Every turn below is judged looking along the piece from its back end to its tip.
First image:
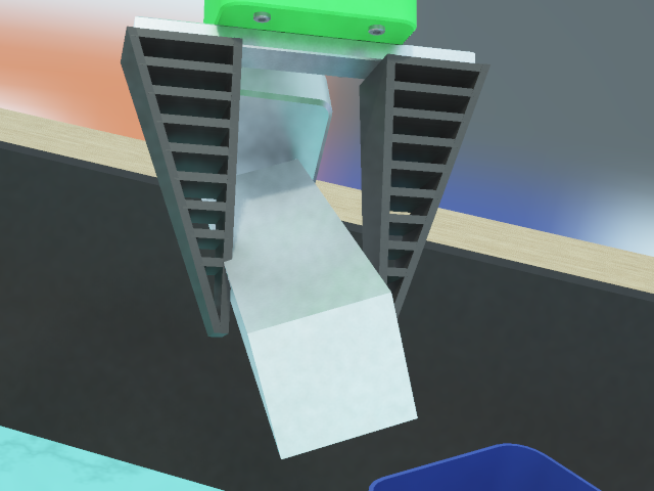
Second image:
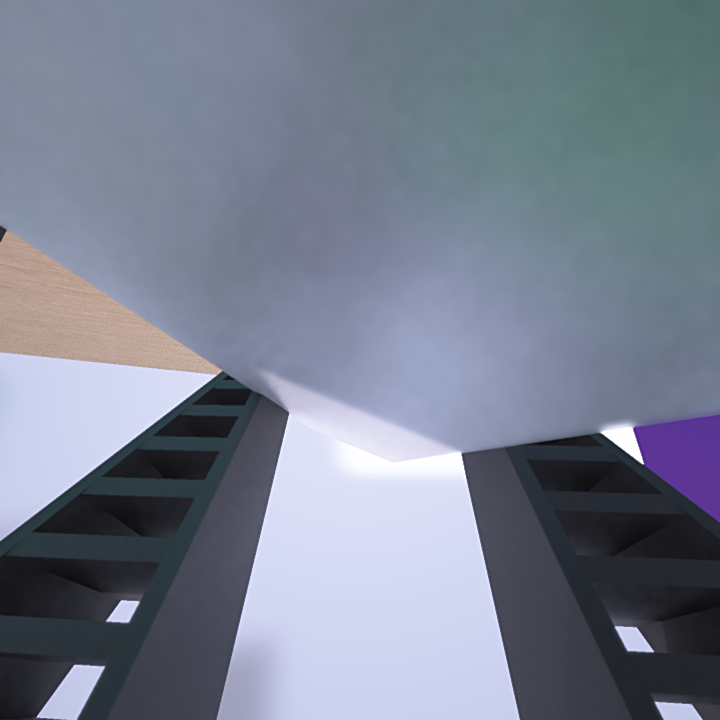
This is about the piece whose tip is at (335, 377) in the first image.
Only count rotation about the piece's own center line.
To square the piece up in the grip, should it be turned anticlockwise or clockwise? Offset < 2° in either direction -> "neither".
Anticlockwise
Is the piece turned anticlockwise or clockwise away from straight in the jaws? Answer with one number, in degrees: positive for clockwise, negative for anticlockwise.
20.0
